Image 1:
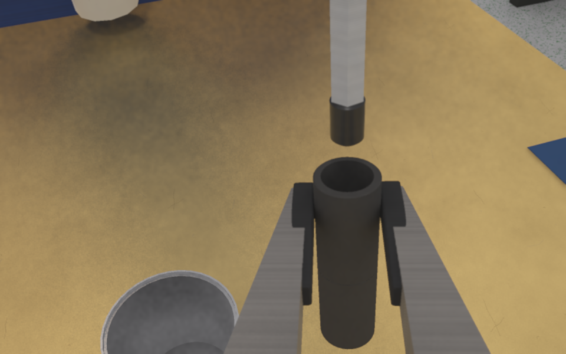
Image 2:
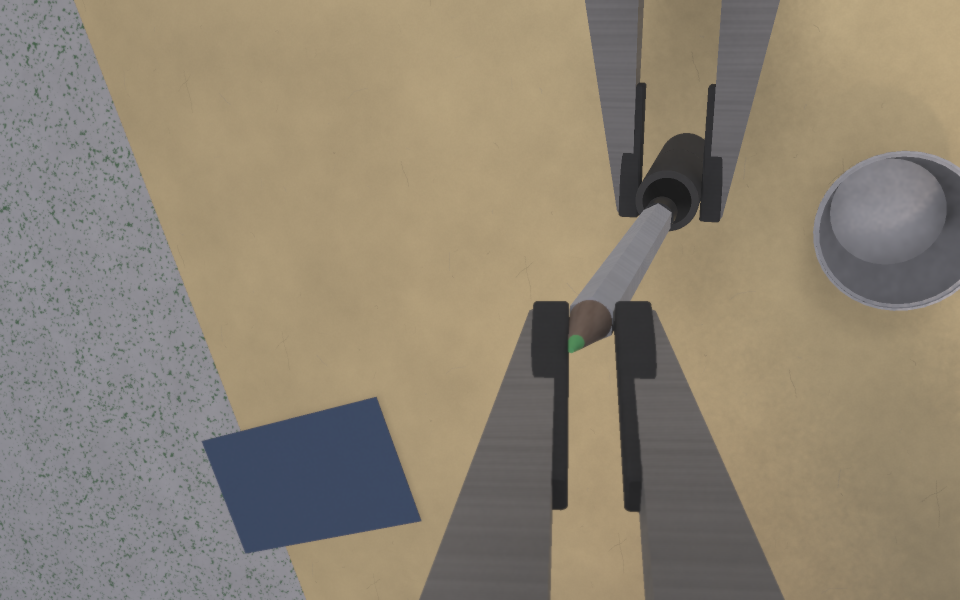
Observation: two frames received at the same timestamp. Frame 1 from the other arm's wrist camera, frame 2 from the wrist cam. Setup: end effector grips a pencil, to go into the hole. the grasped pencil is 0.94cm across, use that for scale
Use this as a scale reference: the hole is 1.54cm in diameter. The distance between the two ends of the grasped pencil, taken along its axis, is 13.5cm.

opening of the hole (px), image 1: [347, 175]
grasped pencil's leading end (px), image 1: [347, 138]
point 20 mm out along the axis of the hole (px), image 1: [347, 115]
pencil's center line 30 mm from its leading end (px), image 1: [347, 37]
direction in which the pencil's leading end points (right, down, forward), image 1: [0.07, 0.75, 0.66]
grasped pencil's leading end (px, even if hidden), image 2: [662, 211]
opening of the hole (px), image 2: [666, 201]
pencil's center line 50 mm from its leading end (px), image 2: [639, 245]
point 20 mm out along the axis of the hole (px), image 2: [659, 217]
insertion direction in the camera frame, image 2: [0.30, -0.34, 0.89]
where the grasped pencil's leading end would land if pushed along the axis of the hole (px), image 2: [666, 201]
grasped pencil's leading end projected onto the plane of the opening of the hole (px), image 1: [347, 175]

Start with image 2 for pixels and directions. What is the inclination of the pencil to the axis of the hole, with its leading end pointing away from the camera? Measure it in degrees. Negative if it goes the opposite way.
4

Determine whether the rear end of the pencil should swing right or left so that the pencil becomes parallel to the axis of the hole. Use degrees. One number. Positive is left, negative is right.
-2

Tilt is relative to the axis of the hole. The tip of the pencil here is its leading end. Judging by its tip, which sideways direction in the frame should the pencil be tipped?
Left
